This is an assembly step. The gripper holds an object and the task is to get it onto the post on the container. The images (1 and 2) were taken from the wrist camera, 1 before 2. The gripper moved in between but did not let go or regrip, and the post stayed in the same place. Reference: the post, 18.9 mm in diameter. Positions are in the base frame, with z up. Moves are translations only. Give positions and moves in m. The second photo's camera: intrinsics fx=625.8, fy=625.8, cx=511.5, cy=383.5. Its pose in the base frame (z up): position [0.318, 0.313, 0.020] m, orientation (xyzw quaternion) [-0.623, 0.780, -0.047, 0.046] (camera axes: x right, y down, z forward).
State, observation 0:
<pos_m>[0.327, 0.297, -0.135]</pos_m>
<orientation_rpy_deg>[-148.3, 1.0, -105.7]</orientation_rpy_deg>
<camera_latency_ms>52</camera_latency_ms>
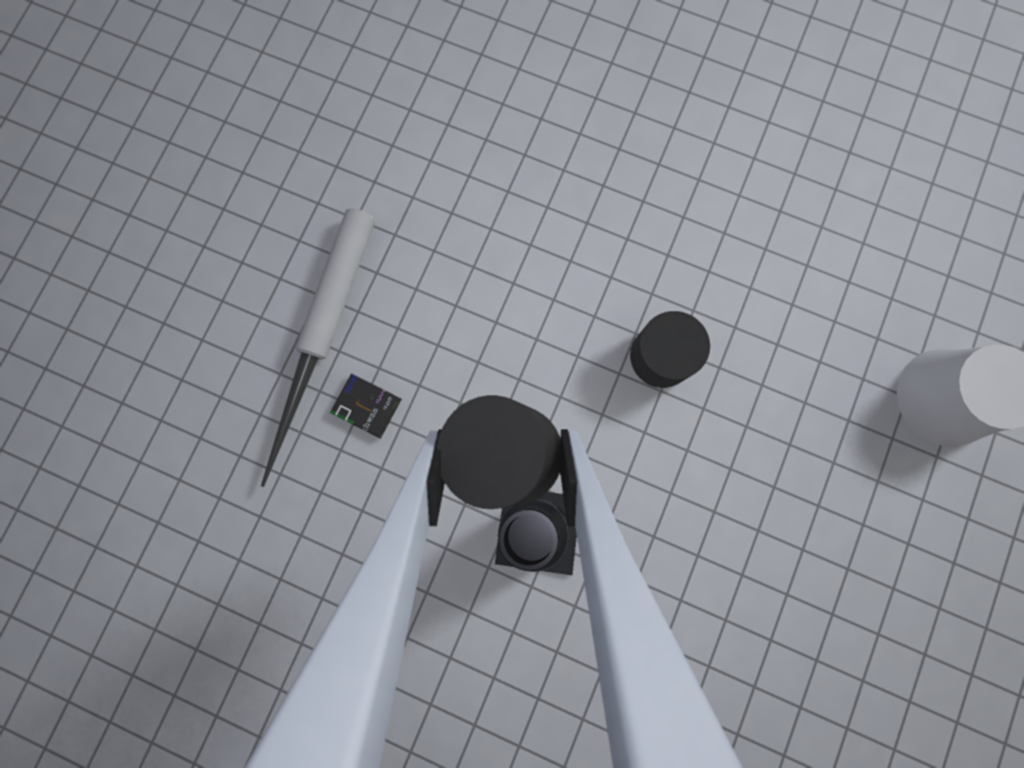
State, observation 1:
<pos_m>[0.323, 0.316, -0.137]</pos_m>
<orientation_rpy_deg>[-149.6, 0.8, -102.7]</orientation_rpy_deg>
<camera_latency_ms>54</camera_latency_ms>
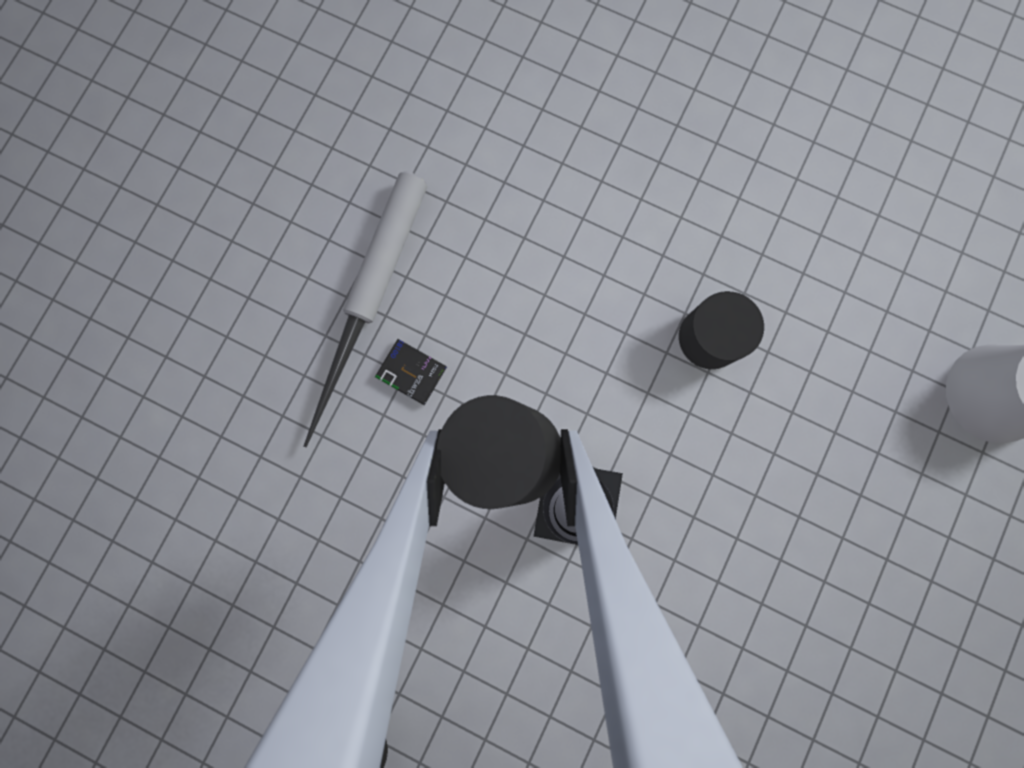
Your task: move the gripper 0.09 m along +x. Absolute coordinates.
[0.413, 0.316, -0.137]
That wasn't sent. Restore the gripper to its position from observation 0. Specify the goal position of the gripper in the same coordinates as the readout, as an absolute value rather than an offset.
[0.327, 0.297, -0.135]
